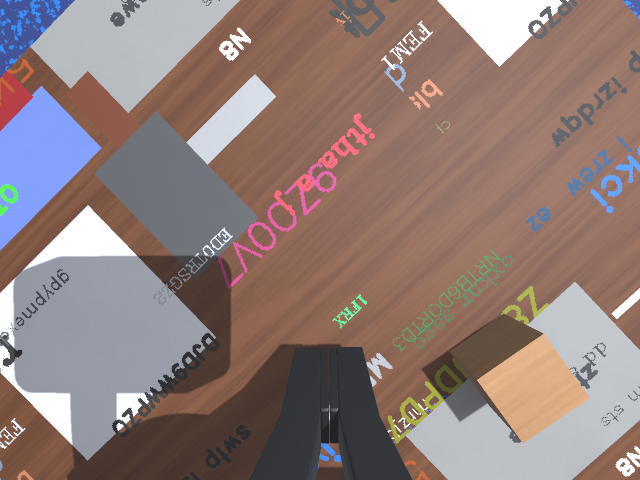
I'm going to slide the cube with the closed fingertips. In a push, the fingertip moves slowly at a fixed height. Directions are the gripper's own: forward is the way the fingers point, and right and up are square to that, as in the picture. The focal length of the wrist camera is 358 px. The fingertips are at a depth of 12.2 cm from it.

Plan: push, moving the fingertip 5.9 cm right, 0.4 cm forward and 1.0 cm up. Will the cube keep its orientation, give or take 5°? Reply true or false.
false
